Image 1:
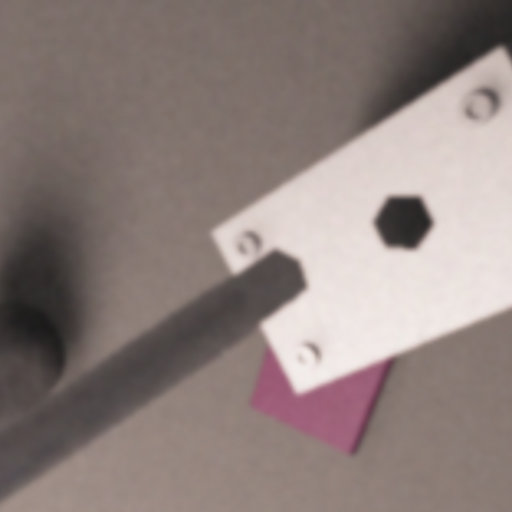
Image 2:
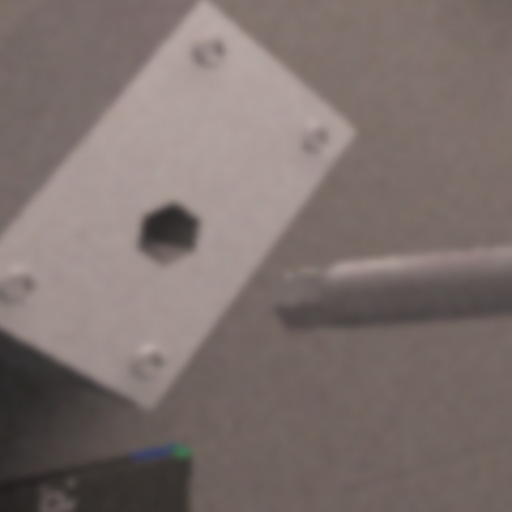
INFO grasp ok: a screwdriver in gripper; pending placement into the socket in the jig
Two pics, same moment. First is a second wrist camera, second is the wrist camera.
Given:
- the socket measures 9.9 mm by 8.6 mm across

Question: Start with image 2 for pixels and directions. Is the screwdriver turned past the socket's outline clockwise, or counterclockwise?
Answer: clockwise

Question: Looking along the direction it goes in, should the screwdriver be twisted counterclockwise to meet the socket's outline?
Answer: Yes.

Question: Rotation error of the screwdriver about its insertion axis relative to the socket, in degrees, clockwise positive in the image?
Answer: +19

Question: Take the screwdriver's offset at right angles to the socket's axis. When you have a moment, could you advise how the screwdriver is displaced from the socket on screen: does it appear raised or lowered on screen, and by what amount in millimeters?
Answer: Lowered, 4.8 mm

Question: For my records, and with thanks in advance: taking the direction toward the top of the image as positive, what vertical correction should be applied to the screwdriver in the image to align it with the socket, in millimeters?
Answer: +4.8 mm

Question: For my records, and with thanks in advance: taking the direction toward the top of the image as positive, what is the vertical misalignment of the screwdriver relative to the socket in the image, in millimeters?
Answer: -4.8 mm

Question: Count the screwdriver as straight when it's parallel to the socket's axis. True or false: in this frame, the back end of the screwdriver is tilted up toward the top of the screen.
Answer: True

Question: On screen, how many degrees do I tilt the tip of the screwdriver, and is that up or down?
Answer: 13°, up

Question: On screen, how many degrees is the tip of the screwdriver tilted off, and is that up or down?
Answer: 13°, down
